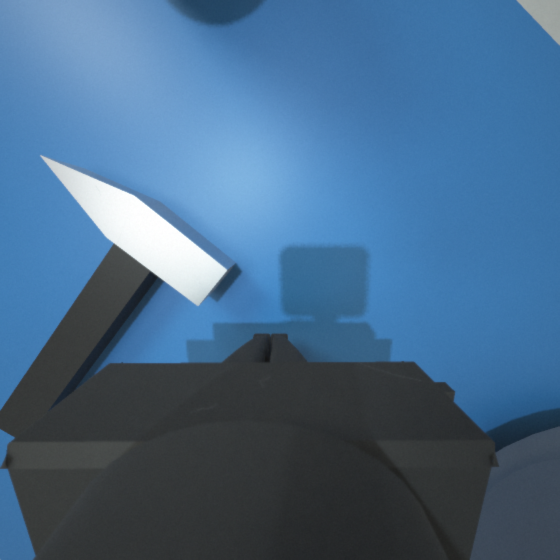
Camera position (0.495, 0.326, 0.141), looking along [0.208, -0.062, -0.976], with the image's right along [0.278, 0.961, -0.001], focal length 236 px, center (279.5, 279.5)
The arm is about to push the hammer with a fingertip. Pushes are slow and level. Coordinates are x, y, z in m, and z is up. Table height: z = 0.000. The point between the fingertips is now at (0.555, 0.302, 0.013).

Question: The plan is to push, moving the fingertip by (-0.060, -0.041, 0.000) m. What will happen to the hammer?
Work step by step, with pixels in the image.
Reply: The push goes from (270, 340) to (166, 261).
In the image, it goes mostly left.
The center of mass is at (152, 248).
The push's line passes through the center of mass.
Pushing left, through the center of mass, slides it with almost no turn.
Answer: It slides along with almost no turn.
